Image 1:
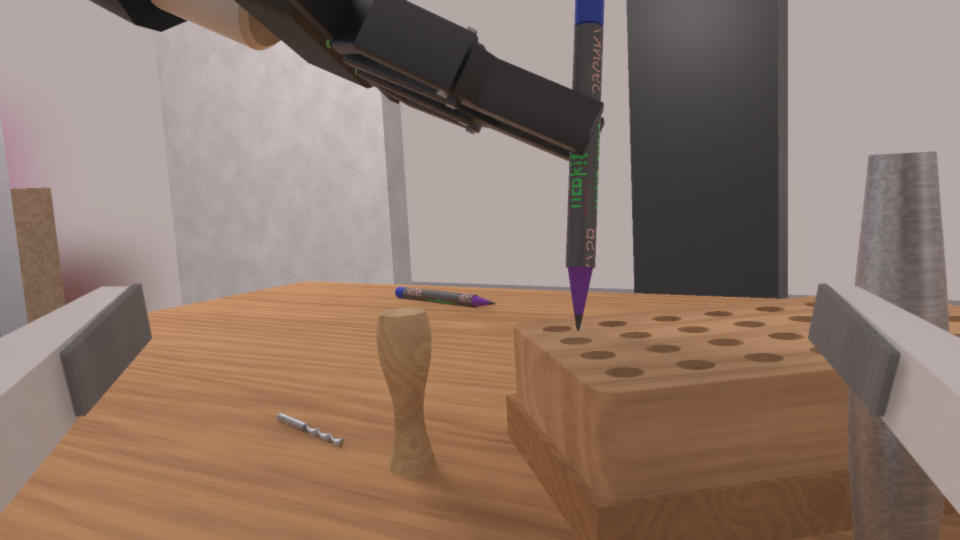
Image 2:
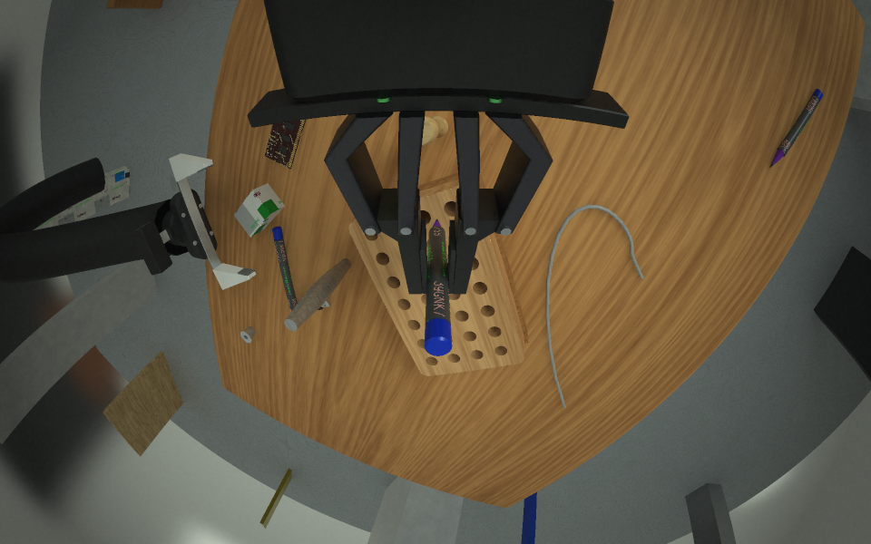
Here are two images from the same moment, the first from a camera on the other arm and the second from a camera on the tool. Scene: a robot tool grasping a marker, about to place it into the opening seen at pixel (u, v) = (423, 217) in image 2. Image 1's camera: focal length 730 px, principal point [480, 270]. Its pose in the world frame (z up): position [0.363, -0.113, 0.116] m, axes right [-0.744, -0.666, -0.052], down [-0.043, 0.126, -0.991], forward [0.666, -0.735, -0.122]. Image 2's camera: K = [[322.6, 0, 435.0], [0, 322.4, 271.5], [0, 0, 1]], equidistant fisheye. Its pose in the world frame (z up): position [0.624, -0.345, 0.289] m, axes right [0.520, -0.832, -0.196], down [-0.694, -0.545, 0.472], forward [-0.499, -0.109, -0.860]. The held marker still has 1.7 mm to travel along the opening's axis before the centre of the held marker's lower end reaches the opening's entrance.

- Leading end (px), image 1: [578, 330]
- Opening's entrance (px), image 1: [576, 340]
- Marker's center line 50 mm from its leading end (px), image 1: [582, 206]
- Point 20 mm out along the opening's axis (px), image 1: [574, 289]
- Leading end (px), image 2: [436, 219]
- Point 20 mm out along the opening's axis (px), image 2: [416, 226]
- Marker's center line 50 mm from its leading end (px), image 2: [437, 249]
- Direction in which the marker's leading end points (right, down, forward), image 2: [0.00, -0.54, 0.84]
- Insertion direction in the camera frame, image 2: [0.20, -0.47, 0.86]
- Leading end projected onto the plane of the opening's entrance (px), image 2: [437, 219]
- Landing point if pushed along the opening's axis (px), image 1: [578, 334]
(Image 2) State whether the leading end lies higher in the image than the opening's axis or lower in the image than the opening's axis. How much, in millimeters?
Lower, 0.4 mm
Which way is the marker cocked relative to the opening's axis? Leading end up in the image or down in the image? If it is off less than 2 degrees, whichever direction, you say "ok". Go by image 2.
Up
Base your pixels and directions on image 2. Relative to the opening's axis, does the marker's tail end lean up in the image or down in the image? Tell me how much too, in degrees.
Down, 4 degrees
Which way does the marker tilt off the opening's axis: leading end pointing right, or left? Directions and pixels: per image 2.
Left
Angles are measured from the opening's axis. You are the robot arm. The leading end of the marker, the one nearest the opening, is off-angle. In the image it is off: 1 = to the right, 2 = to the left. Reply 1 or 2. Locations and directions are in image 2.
2
